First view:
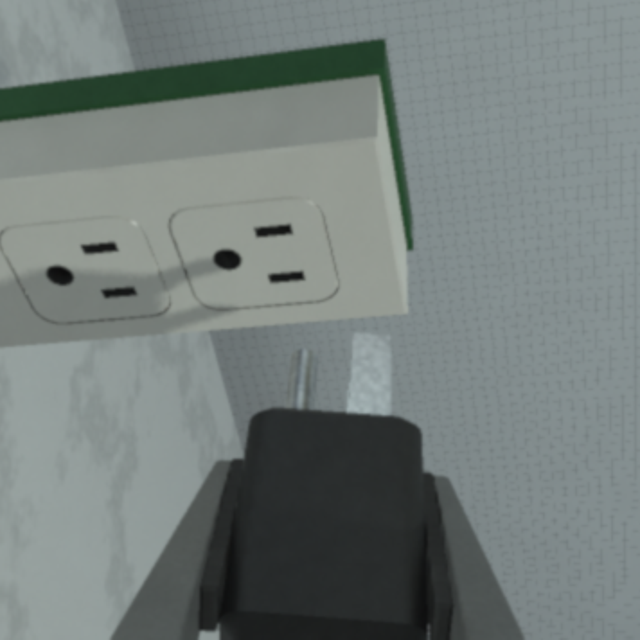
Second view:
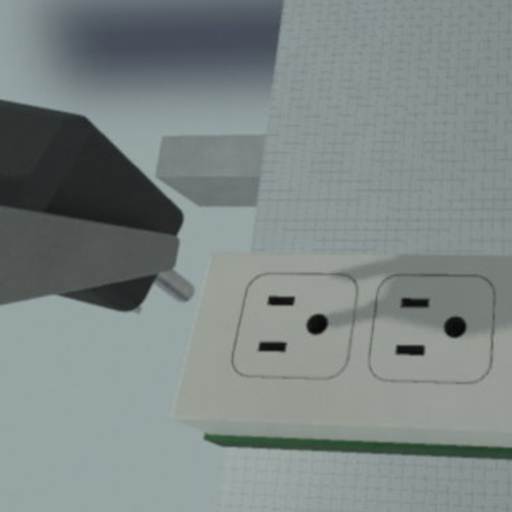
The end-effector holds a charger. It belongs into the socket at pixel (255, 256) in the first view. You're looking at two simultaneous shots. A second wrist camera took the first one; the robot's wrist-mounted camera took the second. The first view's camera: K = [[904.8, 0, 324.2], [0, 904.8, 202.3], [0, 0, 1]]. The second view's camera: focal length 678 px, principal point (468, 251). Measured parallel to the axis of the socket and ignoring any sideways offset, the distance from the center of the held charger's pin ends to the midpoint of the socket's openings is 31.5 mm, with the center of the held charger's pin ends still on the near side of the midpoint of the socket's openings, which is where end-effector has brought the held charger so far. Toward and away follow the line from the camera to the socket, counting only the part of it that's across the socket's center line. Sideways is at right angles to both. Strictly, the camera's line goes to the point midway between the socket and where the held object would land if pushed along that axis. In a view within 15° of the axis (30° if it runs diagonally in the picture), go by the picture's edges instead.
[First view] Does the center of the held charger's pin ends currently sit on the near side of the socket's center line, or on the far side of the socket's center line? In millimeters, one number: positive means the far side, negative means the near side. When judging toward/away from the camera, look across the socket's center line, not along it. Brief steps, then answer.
The first view: tip at (339, 358), socket at (255, 256)
The second view: tip at (162, 287), socket at (295, 323)
Let g be the gap along the axis, d the offset away from the first view's camera, and s the offset to the right in the first view
s ≈ 17.5 mm
In the first view it looks 14.8 mm out along the axis: 0.68 g + 0.73 d - 0.05 s = 14.8
In the second view it looks 14.5 mm across the axis (down is positive): -0.91 d + 0.4 s = 14.5
Solving: g = 31.9 mm, d = -8.2 mm
Answer: -8.2
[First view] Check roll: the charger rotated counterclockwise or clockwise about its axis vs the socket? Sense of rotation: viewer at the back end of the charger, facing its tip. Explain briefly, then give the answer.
Across its tip, its midline runs from (291, 355) to (387, 362)
Matched to the socket, that would run from (292, 362) to (386, 355)
So it's rolled about 12° clockwise
Answer: clockwise
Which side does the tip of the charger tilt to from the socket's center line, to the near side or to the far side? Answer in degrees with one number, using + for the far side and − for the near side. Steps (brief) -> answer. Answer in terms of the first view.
If it were straight, the charger would be seen about 49° from end-on
It's seen about 49° from end-on
Its back end leans 49 - 49 = 0°
Answer: 0
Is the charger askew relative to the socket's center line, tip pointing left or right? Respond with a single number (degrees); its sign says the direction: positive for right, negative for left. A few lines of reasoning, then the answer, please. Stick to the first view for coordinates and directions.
Tip at (339, 358)
30 mm back along its center line: (329, 516)
If it were straight, that would be at (330, 516)
The difference has a component of 0.9 px left
At about 6.9 px/mm, that's 0.9 / 6.9 = 0.1 mm
Its back end leans asin(0.1 / 30) = 0° that way
Answer: 0
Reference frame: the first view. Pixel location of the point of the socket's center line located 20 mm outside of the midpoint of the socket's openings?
(243, 329)
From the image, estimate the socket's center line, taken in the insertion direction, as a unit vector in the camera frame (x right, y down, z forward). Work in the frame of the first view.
[0.05, -0.63, 0.77]
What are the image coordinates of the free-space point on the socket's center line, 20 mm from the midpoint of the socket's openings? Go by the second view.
(266, 295)
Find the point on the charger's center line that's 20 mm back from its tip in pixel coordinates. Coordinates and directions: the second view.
(109, 249)
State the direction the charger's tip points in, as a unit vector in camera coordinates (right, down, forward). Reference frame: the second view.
[0.11, 0.42, 0.90]
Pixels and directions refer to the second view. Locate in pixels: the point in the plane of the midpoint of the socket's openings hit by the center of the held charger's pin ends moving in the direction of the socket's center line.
(224, 333)
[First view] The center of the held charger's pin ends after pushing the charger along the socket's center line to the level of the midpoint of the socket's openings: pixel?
(345, 236)
